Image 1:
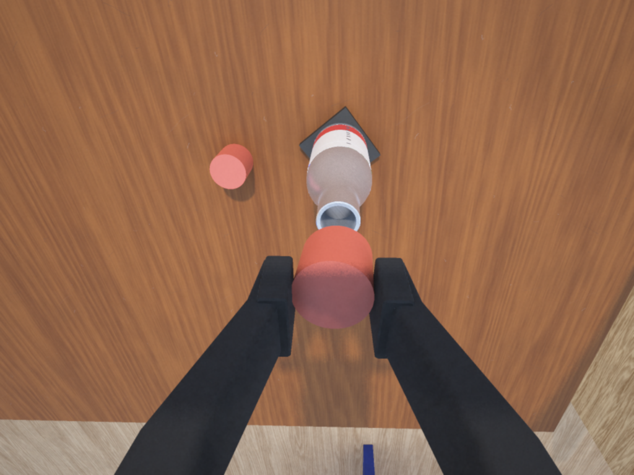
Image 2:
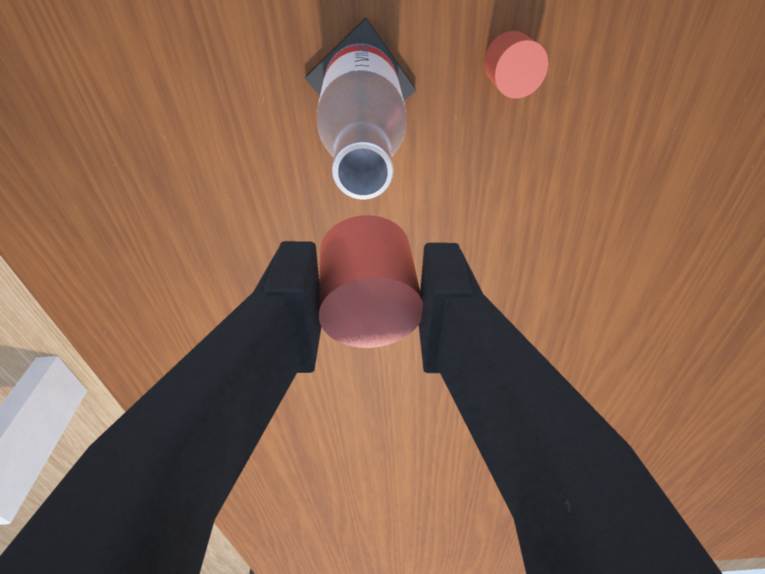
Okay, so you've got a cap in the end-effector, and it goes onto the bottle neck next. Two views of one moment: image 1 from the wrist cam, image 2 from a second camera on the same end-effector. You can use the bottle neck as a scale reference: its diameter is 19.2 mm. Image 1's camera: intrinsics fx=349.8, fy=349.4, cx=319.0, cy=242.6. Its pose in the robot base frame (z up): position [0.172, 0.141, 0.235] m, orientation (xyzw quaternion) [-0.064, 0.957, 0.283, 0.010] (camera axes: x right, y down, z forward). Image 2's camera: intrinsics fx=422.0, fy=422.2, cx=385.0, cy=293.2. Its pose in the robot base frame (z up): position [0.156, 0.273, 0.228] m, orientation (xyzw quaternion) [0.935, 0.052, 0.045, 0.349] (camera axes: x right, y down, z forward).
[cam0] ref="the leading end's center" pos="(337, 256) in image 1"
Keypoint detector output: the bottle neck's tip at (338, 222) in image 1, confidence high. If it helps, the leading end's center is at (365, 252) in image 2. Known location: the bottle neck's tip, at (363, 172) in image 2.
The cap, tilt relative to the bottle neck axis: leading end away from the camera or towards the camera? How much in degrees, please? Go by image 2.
Towards, 4.3°
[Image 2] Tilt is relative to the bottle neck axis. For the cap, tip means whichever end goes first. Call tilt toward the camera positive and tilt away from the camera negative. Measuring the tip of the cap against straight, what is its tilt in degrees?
+4.3°
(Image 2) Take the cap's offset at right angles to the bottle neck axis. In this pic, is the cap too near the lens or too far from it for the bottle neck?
Too far
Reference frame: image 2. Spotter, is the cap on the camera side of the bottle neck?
No
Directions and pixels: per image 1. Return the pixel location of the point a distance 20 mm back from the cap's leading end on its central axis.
(332, 291)
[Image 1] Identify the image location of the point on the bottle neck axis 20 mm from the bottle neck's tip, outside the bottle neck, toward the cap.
(337, 247)
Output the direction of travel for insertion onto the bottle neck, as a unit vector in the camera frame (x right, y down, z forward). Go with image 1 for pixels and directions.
[0.06, -0.54, 0.84]
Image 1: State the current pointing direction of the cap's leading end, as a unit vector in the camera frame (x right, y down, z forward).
[0.11, -0.47, 0.87]
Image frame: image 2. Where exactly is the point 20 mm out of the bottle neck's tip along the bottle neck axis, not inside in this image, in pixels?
(363, 204)
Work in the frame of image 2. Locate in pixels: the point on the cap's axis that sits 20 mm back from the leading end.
(371, 308)
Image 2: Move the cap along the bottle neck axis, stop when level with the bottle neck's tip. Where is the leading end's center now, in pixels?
(363, 189)
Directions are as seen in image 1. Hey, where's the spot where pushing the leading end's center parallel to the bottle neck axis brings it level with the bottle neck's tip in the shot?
(338, 209)
